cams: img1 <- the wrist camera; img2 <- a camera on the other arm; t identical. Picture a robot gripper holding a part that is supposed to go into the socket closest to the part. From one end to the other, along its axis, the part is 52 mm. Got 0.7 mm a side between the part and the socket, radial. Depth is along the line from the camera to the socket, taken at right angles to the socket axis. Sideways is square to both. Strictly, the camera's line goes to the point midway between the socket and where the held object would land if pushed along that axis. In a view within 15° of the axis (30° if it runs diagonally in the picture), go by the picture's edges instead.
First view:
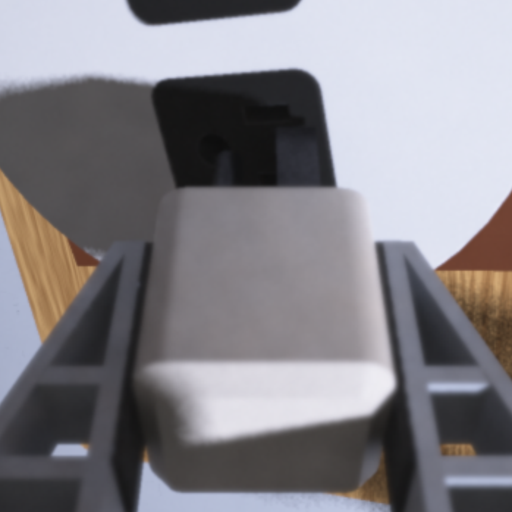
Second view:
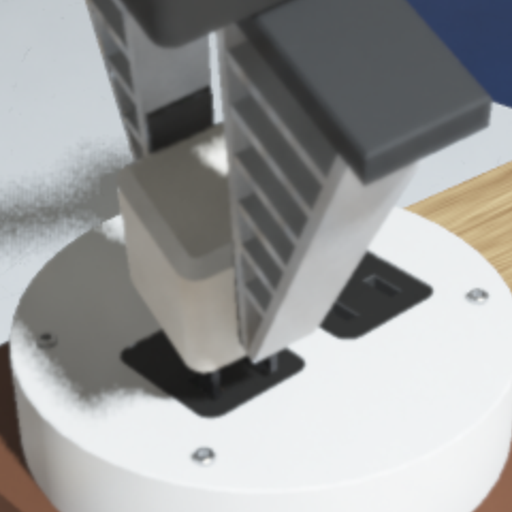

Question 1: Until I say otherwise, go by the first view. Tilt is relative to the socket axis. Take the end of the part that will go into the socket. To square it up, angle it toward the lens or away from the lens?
Away from the lens
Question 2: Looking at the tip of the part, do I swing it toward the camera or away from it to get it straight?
Away
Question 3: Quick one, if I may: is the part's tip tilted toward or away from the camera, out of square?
Toward
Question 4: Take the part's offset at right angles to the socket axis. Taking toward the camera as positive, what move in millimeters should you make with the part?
-3 mm
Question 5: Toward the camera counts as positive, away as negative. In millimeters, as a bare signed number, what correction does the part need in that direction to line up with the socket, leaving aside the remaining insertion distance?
-3
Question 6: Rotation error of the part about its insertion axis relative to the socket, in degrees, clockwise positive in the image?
+13
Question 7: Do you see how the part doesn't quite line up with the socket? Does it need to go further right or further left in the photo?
It needs to go further left.
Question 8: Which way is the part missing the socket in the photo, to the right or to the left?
It's missing it to the right.
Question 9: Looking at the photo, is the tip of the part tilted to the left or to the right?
To the left.
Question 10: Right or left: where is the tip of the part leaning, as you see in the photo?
left
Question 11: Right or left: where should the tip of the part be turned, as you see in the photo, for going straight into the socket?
right
